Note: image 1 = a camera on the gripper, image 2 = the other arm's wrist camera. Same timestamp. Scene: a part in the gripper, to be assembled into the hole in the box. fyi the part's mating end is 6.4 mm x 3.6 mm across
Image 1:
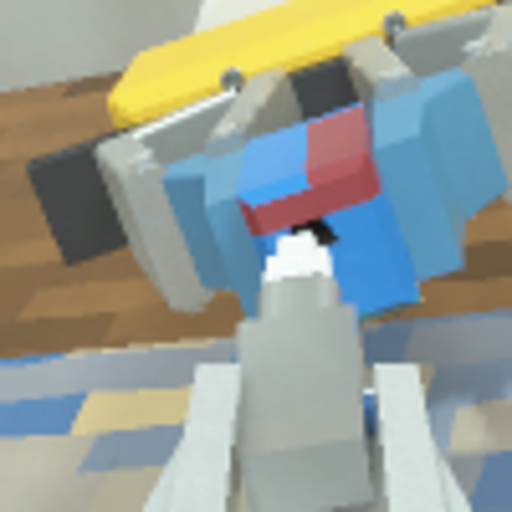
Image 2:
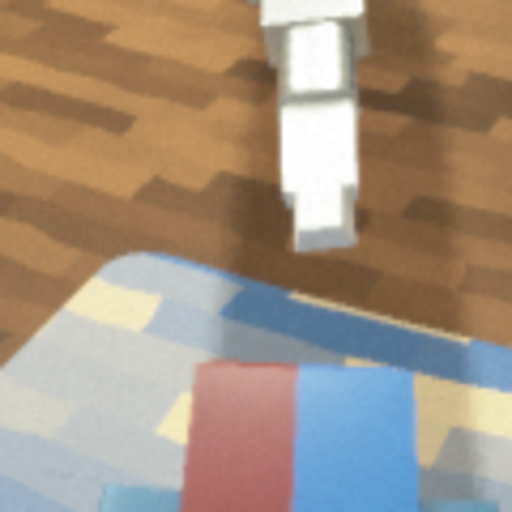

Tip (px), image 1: (297, 248)
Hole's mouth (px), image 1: (310, 236)
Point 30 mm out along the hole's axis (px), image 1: (306, 322)
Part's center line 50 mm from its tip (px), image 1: (304, 424)
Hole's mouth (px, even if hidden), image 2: (319, 405)
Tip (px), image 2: (322, 238)
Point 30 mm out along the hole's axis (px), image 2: (325, 183)
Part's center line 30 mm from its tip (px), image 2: (316, 46)
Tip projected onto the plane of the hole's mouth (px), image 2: (318, 376)
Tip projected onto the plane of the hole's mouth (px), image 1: (300, 204)
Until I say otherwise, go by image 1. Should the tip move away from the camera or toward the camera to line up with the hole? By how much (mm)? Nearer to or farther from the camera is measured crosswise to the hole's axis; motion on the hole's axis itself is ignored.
Away, 4 mm
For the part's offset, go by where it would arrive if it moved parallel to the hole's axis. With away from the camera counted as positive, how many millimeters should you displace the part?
4 mm
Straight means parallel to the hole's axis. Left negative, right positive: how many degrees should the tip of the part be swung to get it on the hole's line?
2.0°
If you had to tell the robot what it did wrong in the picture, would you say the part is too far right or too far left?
I'd say it's too far left.
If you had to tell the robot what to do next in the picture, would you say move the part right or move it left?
I'd say move it right.
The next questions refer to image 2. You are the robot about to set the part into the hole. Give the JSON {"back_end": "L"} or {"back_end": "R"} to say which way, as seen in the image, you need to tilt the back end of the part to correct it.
{"back_end": "R"}
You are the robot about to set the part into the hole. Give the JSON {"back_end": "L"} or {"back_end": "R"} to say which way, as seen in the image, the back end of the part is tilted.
{"back_end": "L"}
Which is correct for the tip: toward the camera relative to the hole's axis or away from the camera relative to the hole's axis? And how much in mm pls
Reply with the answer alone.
Toward, 5 mm
